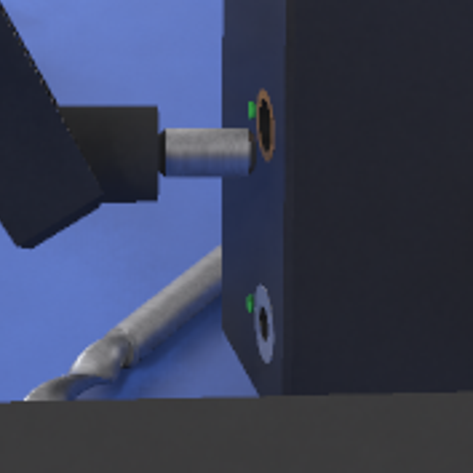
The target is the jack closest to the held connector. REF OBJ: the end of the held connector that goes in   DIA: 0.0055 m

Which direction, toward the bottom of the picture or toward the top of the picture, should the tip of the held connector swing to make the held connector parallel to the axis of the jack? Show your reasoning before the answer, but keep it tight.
Tip at (254,152)
10 mm back along its center line: (166,153)
If it were straight, that would be at (168,159)
The difference has a component of 6.1 px toward the top of the picture
At about 9.02 px/mm, that's 6.1 / 9.02 = 0.7 mm
Its tail end leans asin(0.7 / 10) = 4° that way, so its tip points toward the bottom of the picture
Answer: Up
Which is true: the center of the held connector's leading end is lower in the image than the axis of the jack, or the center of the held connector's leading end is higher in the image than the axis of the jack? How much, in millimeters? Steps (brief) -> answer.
Tip at (254,152), jack at (265,125)
Gap along the axis ≈ 2.2 mm
Pushed straight in, it lands at (273,150)
Its miss has a component of 25.8 px toward the bottom of the picture
Scale that way ≈ 8.85 px/mm
Offset = 25.8 / 8.85 = 2.9 mm
Answer: Lower, 2.9 mm
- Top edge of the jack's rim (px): (263,98)
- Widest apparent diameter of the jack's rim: 53 px
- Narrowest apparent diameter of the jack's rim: 12 px
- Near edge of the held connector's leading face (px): (256,151)
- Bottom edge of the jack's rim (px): (267,151)
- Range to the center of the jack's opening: 24.6 cm
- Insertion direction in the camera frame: [0.96, -0.04, 0.27]
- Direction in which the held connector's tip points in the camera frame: [0.99, 0.01, 0.11]
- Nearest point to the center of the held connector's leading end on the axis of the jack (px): (246,126)
